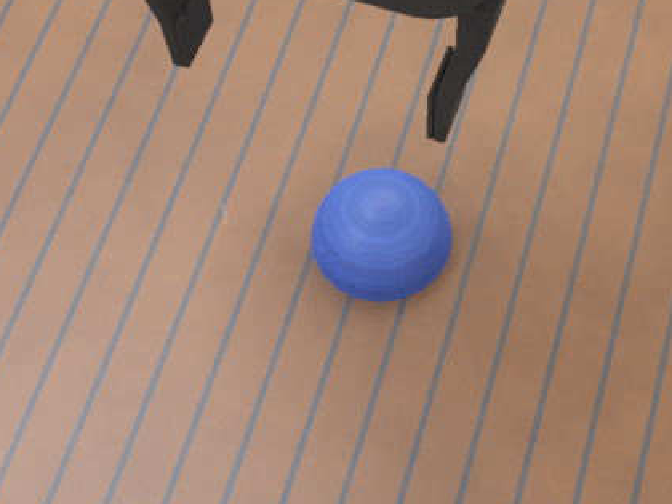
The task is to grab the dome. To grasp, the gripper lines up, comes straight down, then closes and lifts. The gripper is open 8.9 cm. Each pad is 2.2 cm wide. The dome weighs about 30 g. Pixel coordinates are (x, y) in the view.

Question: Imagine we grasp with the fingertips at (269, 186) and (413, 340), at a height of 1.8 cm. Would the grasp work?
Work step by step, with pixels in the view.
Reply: Way in: clear.
The fingers overlap it by 0.7 cm from their tips.
They meet a corner or a slope.
That's too steep for friction to hold.
Answer: No.
